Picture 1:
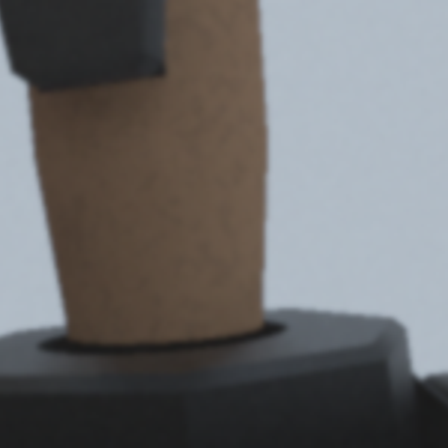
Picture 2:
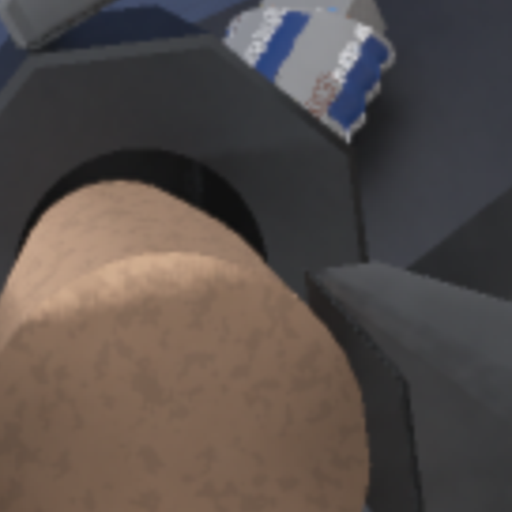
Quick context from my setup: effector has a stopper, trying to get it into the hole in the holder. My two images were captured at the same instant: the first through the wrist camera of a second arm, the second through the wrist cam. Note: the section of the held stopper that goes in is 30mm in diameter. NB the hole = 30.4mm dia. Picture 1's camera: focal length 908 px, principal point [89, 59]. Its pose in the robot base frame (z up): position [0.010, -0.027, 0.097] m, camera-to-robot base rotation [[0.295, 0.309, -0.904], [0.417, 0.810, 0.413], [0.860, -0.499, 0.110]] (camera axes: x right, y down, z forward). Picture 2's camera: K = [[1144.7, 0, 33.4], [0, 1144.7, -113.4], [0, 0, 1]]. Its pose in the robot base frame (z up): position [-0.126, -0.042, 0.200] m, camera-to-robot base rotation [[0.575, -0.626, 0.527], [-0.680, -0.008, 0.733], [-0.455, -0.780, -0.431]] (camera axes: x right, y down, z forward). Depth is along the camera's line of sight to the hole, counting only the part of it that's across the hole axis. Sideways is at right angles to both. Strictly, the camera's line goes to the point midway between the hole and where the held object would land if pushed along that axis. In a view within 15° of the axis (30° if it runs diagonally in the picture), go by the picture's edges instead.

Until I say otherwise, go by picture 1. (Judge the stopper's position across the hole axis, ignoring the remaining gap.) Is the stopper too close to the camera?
No.

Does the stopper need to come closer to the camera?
Yes.

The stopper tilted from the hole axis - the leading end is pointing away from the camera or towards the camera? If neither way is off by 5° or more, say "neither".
neither

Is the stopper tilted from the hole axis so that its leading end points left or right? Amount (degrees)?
Left, 1°

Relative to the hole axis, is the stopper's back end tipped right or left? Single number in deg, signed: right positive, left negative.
1
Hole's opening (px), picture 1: [160, 334]
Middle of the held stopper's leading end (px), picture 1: [164, 329]
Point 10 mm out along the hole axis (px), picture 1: [153, 250]
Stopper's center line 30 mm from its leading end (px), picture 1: [145, 89]
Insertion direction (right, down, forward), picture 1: [0.08, 0.98, -0.18]
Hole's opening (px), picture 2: [141, 276]
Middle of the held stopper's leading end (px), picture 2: [119, 284]
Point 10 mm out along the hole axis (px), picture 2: [153, 304]
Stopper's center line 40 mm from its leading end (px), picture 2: [165, 432]
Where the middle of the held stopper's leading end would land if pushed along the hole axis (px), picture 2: [119, 283]
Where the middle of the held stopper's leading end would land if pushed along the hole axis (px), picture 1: [164, 331]

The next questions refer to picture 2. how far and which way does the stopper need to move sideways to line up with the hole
3 mm right
